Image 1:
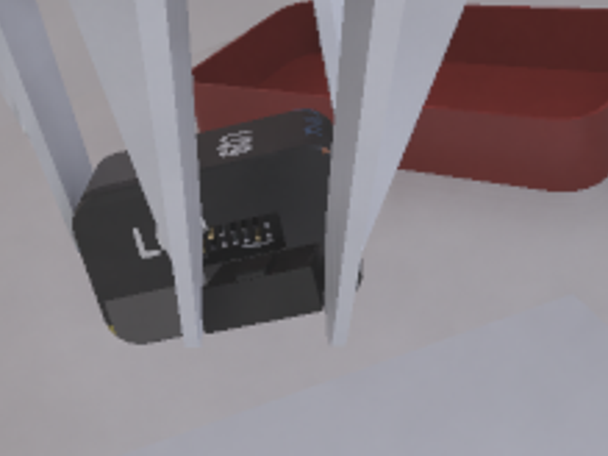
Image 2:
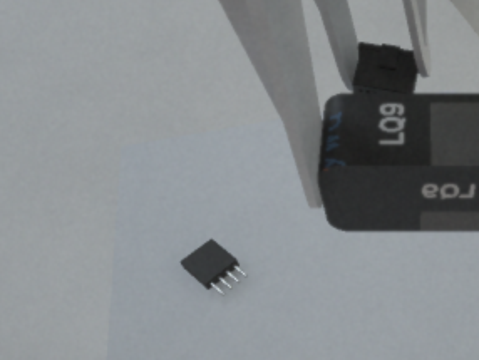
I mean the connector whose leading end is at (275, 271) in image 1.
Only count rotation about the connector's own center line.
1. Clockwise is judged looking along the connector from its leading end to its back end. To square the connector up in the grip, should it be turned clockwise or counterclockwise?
counterclockwise

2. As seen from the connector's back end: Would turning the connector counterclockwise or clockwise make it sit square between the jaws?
clockwise

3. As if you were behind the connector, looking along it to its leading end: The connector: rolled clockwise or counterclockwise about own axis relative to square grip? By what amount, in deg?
16° counterclockwise

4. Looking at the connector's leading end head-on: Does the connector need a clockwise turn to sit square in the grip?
no
